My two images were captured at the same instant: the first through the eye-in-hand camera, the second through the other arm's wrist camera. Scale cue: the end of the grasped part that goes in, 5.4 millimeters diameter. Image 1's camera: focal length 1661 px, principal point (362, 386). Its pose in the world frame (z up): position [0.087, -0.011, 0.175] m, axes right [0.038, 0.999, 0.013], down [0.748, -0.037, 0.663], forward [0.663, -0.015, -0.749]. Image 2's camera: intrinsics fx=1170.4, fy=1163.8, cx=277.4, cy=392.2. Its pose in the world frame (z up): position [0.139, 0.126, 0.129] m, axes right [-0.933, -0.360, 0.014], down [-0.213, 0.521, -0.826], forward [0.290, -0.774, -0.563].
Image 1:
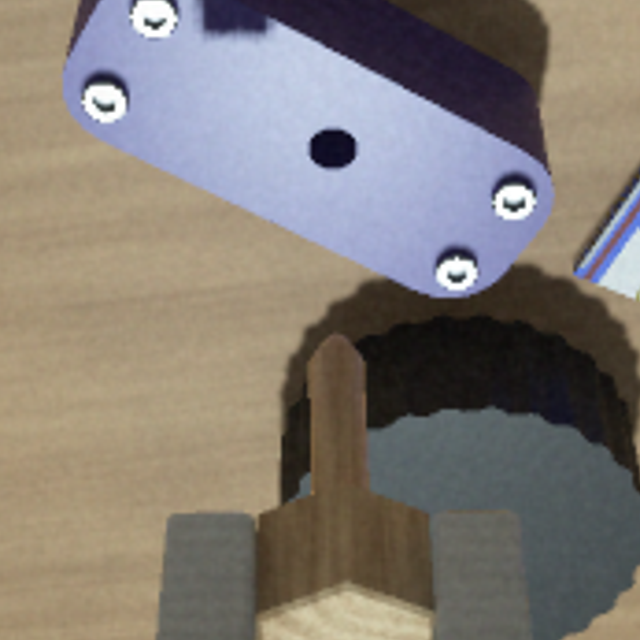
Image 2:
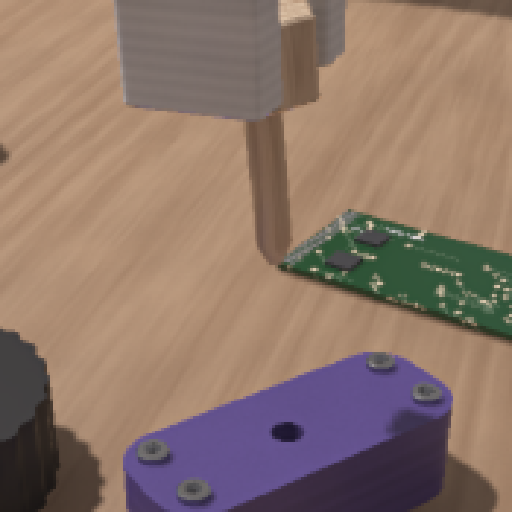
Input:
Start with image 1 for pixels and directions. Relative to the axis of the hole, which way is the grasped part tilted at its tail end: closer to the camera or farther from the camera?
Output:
farther
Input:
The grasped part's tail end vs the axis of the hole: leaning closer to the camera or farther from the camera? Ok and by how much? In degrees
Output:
farther, 5°
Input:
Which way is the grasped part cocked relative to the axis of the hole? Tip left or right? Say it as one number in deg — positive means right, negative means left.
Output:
-1
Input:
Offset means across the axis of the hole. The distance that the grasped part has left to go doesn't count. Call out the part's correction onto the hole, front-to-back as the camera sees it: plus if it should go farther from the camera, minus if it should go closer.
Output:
-2.4 mm
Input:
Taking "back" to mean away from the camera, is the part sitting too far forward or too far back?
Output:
too far back
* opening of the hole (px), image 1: (333, 149)
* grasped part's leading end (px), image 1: (335, 341)
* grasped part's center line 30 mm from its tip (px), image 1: (343, 586)
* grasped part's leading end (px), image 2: (275, 261)
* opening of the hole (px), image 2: (287, 432)
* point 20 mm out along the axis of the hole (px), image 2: (290, 325)
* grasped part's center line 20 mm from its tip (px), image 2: (264, 131)
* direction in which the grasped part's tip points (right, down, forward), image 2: [0.07, 0.83, 0.55]
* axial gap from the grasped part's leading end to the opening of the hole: 30.5 mm
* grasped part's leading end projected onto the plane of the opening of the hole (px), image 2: (273, 429)
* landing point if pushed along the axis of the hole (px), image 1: (335, 167)
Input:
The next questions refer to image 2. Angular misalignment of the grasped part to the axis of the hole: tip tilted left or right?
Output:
right
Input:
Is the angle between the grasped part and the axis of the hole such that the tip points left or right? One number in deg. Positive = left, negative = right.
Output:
-5
